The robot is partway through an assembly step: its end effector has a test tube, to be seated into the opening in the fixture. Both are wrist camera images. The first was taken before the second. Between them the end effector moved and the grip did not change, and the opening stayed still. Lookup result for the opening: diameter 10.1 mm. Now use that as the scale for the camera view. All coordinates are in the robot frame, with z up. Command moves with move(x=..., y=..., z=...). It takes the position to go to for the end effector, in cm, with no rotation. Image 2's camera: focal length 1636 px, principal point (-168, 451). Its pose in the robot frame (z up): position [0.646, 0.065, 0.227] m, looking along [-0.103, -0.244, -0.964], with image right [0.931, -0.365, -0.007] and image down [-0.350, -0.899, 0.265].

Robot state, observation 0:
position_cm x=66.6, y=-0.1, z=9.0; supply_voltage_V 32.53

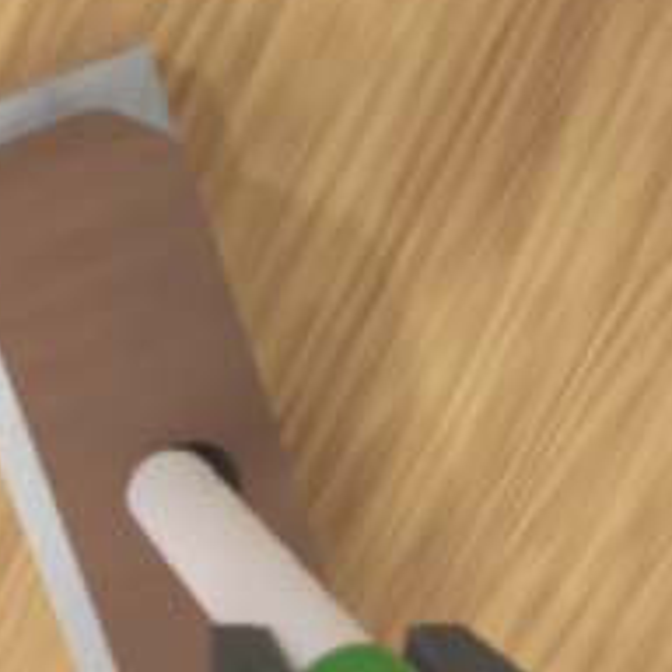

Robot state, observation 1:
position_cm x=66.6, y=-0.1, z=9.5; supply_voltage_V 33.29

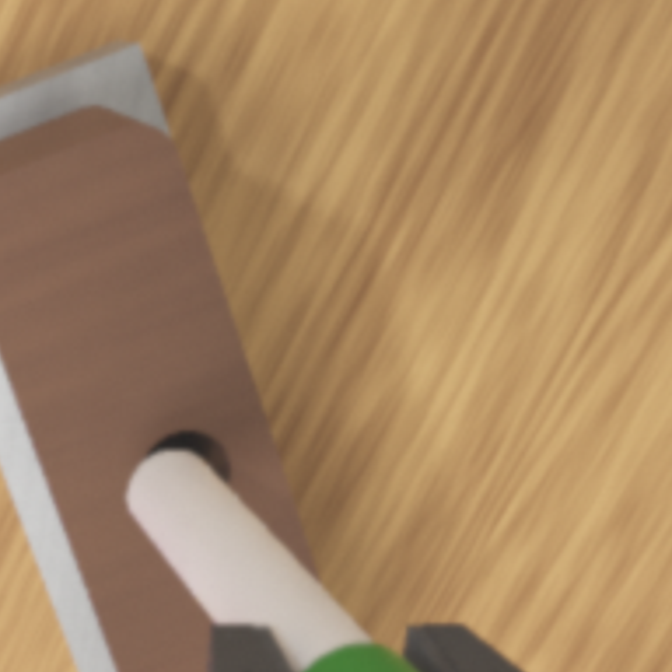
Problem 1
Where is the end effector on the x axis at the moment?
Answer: 66.6
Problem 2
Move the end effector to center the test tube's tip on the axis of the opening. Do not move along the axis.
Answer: move(x=66.9, y=-0.2, z=9.5)
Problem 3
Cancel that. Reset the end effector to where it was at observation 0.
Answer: move(x=66.6, y=-0.1, z=9.0)
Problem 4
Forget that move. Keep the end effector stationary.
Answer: move(x=66.6, y=-0.1, z=9.5)
